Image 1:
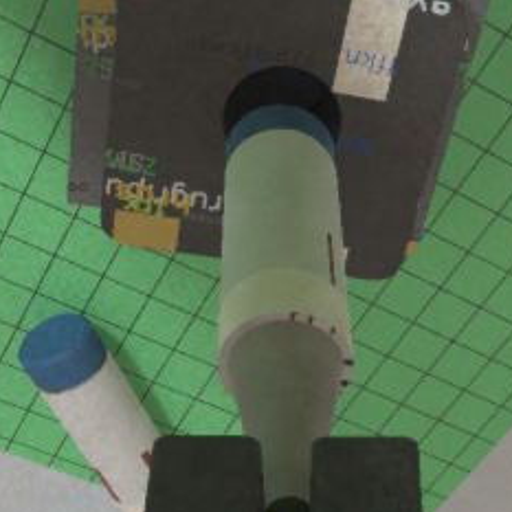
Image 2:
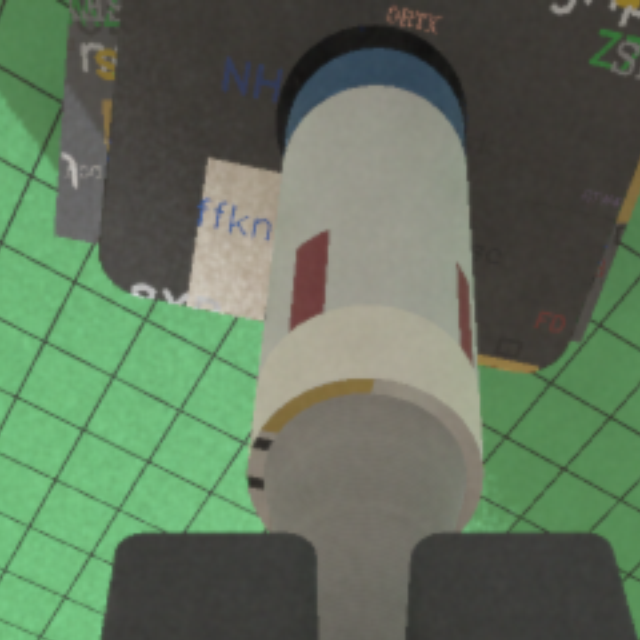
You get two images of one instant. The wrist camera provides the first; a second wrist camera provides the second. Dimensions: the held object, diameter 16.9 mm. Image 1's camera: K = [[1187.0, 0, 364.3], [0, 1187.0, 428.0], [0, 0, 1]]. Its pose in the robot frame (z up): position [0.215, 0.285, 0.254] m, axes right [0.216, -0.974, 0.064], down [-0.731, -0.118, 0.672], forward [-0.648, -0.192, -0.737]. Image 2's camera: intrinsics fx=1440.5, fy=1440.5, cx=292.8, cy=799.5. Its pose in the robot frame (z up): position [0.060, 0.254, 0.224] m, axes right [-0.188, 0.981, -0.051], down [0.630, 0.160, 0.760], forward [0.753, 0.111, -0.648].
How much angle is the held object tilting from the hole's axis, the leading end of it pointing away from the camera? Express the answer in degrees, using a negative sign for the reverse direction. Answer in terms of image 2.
0

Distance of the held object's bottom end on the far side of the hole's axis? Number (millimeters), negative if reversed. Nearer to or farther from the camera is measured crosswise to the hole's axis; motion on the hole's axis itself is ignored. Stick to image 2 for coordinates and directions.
-1.8

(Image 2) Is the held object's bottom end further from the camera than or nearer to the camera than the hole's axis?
nearer

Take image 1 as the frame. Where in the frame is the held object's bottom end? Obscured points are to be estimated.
(280, 151)

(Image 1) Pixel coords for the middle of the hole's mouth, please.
(282, 122)

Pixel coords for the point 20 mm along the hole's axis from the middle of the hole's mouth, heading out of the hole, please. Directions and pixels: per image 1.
(283, 187)

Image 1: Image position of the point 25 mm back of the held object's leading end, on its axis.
(282, 239)

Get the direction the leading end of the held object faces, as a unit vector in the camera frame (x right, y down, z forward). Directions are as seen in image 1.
[-0.06, -0.67, 0.74]

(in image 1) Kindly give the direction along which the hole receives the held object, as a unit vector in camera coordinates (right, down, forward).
[-0.06, -0.67, 0.74]

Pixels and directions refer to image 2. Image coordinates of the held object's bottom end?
(375, 136)

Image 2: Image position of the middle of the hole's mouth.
(371, 126)

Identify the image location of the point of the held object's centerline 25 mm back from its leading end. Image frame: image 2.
(371, 272)

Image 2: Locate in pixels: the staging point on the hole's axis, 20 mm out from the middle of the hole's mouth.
(367, 227)

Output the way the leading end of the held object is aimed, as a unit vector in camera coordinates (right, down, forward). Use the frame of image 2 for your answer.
[0.05, -0.76, 0.65]

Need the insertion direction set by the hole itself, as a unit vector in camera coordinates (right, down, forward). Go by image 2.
[0.05, -0.76, 0.65]

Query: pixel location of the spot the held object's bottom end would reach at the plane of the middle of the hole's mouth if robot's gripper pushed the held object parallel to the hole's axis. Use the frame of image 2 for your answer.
(376, 107)

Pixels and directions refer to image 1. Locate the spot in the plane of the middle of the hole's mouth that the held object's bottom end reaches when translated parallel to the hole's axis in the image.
(280, 132)
